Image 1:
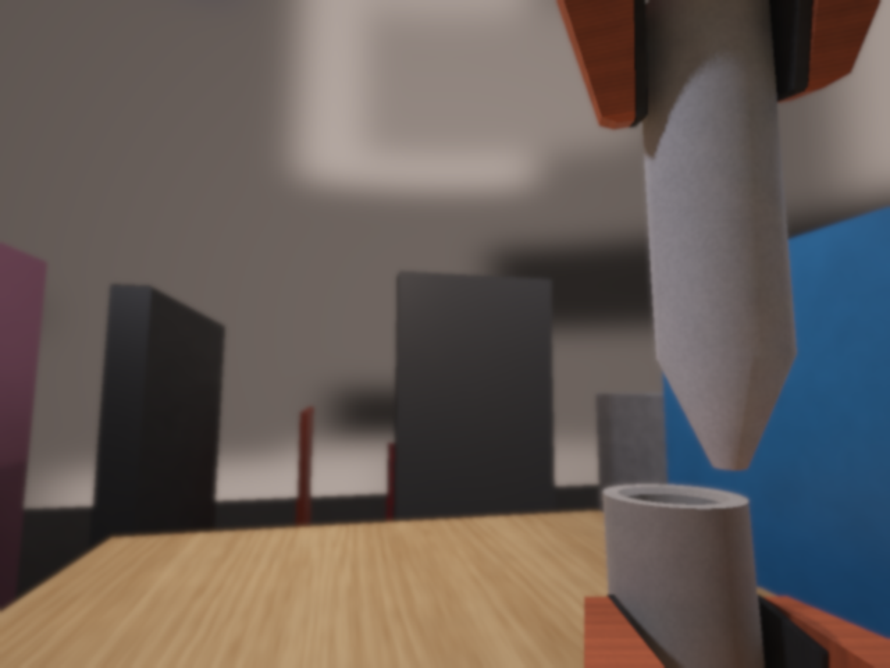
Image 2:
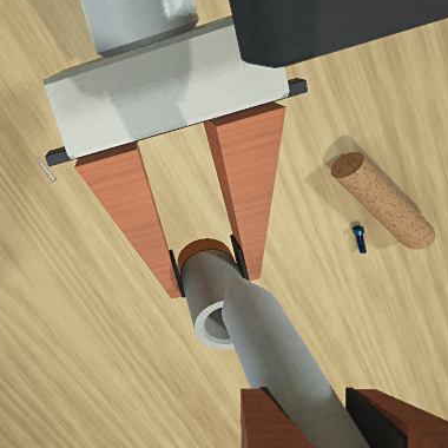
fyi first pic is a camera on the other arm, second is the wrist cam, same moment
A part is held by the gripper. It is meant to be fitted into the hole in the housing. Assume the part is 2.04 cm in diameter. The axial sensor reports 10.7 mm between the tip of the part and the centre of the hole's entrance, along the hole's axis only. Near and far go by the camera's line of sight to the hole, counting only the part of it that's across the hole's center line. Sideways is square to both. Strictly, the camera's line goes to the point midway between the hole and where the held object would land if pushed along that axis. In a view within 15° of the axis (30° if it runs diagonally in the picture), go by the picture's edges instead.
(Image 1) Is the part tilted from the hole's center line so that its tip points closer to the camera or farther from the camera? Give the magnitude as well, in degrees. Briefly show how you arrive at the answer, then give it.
If it were straight, the part would be seen about 84° from end-on
It's seen about 79° from end-on
Its rear end leans 84 - 79 = 5° closer to the camera, so its tip points farther from the camera
=> farther, 5°
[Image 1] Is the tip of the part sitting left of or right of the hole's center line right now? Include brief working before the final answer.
Tip at (729, 466), hole at (671, 494)
Gap along the axis ≈ 10.7 mm
Pushed straight in, it lands at (736, 534)
Its miss has a component of 59.8 px right
Scale that way ≈ 5.66 px/mm
Offset = 59.8 / 5.66 = 10.6 mm
=> right
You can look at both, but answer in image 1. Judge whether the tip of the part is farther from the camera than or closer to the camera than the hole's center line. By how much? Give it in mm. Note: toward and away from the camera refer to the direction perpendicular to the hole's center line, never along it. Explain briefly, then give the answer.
Image 1: tip at (729, 466), hole at (671, 494)
Image 2: tip at (234, 280), hole at (228, 325)
Let g be the gap along the axis, d the offset away from image 1's camera, and s the offset to the right in image 1
s ≈ 10.6 mm
In image 1 it looks 5.0 mm out along the axis: 0.99 g + 0.16 d - 0.01 s = 5.0
In image 2 it looks 8.6 mm across the axis (right is positive): -0.51 d - 0.86 s = 8.6
Solving: g = 10.8 mm, d = -34.7 mm
=> closer, 34.7 mm
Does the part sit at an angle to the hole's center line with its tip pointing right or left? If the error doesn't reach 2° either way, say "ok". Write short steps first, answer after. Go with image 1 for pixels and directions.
Tip at (729, 466)
50 mm back along its center line: (709, 173)
If it were straight, that would be at (704, 183)
The difference has a component of 4.4 px right
At about 6.51 px/mm, that's 4.4 / 6.51 = 0.7 mm
Its rear end leans asin(0.7 / 50) = 1° that way, so its tip points left
=> ok
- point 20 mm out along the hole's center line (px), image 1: (665, 408)
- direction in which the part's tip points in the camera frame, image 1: [0.03, 1.00, -0.06]
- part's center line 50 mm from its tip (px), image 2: (287, 384)
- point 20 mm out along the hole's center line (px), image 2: (241, 362)
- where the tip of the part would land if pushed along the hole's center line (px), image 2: (227, 263)
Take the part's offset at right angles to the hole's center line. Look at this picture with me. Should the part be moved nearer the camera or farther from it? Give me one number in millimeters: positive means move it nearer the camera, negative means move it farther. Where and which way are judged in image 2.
-34.8 mm
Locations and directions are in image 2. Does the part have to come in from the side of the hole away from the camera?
No
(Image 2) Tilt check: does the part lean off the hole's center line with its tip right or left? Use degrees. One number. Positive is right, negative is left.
-2
